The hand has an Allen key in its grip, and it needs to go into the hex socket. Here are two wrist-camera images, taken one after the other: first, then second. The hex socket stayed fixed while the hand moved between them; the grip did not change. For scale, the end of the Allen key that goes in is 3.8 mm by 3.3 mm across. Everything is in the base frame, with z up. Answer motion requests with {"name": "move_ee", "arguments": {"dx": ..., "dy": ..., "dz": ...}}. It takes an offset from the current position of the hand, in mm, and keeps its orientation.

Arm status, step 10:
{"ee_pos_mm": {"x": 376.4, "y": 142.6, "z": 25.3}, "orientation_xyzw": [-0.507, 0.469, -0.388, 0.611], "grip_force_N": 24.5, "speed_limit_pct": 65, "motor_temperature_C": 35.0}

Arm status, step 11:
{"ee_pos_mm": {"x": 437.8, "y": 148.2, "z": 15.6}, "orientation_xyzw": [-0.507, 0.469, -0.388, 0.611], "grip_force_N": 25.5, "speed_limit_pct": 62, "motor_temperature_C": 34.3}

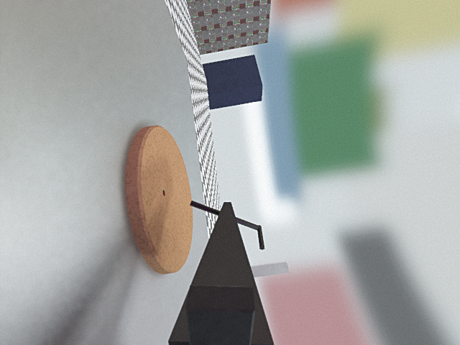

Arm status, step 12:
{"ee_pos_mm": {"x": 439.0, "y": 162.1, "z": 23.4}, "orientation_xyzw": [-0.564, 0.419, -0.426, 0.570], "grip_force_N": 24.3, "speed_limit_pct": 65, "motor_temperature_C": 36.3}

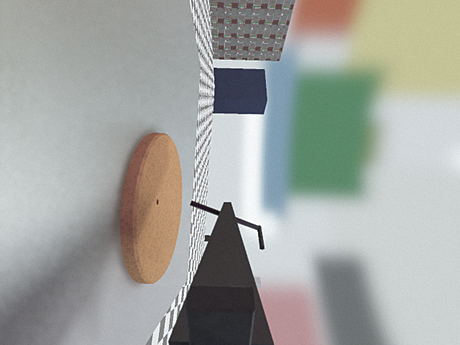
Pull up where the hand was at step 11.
{"x": 437.8, "y": 148.2, "z": 15.6}
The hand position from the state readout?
{"x": 439.0, "y": 162.1, "z": 23.4}
